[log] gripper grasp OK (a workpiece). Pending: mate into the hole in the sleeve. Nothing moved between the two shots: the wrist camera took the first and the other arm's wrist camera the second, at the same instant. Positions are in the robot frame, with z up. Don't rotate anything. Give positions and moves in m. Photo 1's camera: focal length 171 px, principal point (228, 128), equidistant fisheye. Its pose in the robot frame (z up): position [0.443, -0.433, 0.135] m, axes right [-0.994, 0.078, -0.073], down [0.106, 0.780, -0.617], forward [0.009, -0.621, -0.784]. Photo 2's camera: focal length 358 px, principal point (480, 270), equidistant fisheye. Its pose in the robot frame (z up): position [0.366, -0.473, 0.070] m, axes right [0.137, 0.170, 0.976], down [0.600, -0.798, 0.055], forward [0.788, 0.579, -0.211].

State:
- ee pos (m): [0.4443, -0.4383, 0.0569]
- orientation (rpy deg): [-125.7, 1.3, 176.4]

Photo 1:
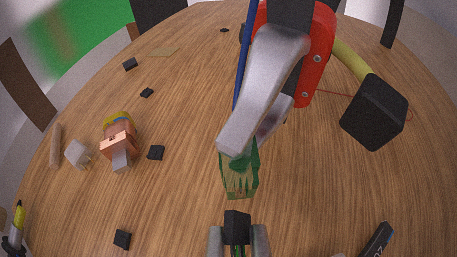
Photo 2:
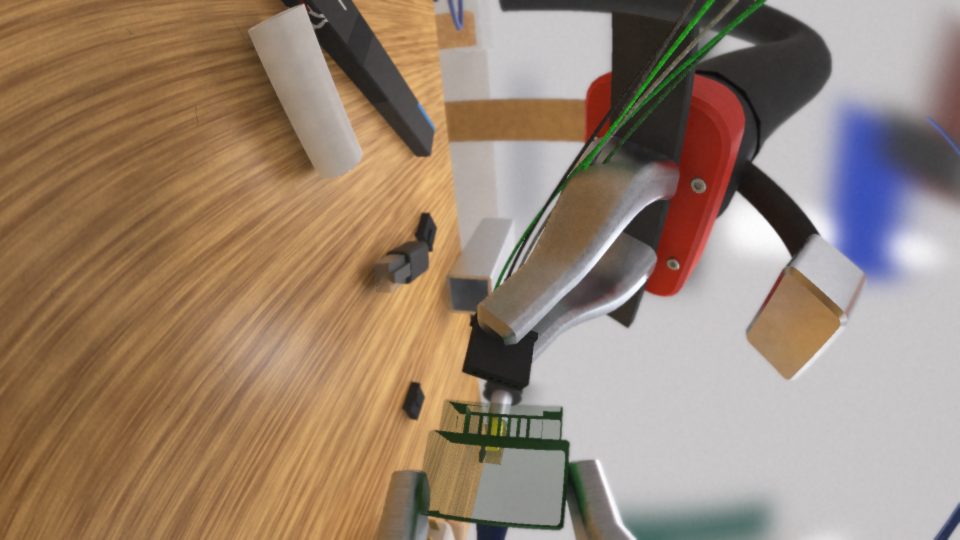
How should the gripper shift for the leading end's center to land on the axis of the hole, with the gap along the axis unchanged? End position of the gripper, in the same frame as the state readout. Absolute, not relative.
[0.4422, -0.4381, 0.0602]
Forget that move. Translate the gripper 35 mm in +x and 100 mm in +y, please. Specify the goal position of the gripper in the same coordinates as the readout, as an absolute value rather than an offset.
[0.4793, -0.3383, 0.0569]
